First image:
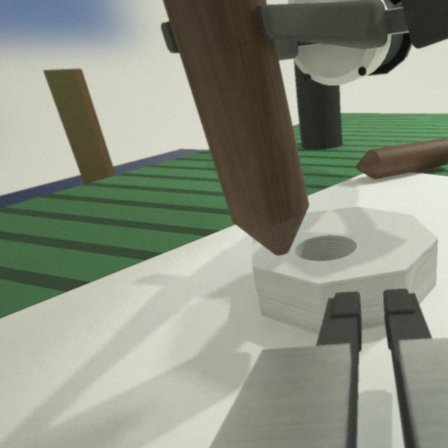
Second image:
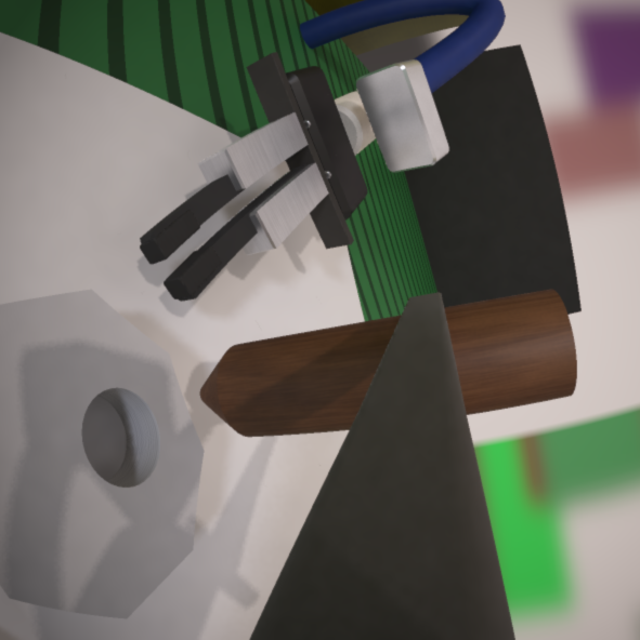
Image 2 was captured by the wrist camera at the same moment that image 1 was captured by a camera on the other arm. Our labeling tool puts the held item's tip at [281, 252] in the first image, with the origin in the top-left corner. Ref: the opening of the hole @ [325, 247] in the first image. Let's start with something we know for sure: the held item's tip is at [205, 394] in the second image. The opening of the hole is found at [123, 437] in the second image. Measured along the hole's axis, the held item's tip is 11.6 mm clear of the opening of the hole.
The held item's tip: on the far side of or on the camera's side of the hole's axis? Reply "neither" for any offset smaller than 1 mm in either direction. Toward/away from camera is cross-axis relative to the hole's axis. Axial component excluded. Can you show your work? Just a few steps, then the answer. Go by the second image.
The second image: tip at [205, 394], hole at [123, 437]
The first image: tip at [281, 252], hole at [325, 247]
Let g be the gap along the axis, d the offset away from the second image's camera, and s the offset downward in the second image
s ≈ -11.3 mm
In the second image it looks 31.5 mm out along the axis: 0.5 g + 0.86 d + 0.07 s = 31.5
In the first image it looks -0.3 mm out along the axis: 0.91 g - 0.23 d + 0.33 s = -0.3
Solving: g = 11.6 mm, d = 30.8 mm
=> Far side
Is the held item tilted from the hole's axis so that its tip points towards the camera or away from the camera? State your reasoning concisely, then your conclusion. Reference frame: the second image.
If it were straight, the held item would be seen about 44° from end-on
It's seen about 49° from end-on
Its back end leans 49 - 44 = 5° away from the camera, so its tip points towards the camera
=> Towards
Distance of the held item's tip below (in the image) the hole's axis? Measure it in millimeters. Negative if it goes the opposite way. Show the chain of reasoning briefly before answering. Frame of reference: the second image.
Tip at [205, 394], hole at [123, 437]
Gap along the axis ≈ 11.6 mm
Pushed straight in, it lands at [185, 397]
Its miss has a component of 33.4 px up in the image
Scale that way ≈ 2.97 px/mm
Offset = 33.4 / 2.97 = 11.2 mm
=> -11.2
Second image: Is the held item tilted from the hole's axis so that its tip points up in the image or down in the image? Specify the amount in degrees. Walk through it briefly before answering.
Tip at [205, 394]
50 mm back along its center line: [331, 379]
If it were straight, that would be at [324, 374]
The difference has a component of 6.0 px down in the image
At about 3.4 px/mm, that's 6.0 / 3.4 = 1.8 mm
Its back end leans asin(1.8 / 50) = 2° that way, so its tip points up in the image
=> 2 degrees up
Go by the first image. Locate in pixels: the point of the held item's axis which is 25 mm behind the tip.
[267, 195]
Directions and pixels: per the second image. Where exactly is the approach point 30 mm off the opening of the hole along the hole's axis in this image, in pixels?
[177, 435]
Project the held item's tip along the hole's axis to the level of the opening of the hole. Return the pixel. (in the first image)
[285, 276]
